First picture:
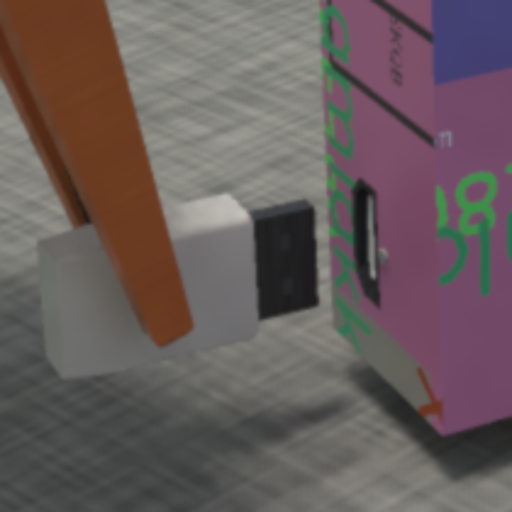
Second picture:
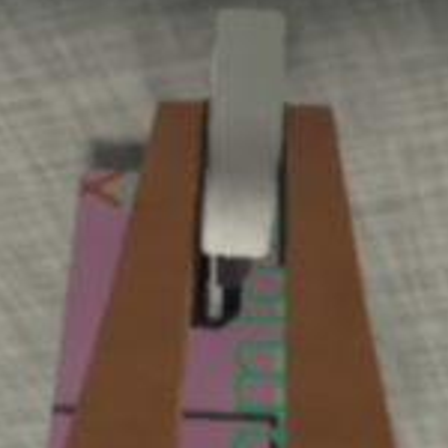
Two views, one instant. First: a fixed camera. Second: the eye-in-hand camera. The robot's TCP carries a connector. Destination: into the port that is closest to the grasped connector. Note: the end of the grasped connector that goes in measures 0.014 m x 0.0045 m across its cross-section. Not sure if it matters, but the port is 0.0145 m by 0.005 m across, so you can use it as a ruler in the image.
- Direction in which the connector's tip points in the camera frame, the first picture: [0.92, -0.17, 0.36]
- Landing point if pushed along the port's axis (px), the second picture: [232, 274]
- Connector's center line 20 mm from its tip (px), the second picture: [242, 145]
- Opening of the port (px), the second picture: [216, 278]
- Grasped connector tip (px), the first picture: [310, 249]
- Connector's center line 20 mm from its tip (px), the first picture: [162, 284]
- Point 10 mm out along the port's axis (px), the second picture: [217, 233]
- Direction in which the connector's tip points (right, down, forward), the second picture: [-0.04, 0.58, 0.81]
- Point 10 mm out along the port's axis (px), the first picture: [294, 257]
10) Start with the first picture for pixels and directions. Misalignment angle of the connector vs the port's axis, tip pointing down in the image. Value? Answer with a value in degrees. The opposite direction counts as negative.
1.0
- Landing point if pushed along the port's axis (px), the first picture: [358, 237]
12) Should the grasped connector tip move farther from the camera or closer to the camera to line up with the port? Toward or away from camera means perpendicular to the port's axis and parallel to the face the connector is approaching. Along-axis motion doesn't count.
Closer
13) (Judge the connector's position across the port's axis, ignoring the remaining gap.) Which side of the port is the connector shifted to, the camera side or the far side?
The far side, 2.2 mm.
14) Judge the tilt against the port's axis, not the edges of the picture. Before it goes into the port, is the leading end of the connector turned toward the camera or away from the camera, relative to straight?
toward
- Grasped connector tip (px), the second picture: [233, 244]
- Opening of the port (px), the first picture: [365, 239]
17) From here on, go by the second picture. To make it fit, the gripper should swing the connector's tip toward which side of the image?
Right
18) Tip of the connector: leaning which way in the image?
Left
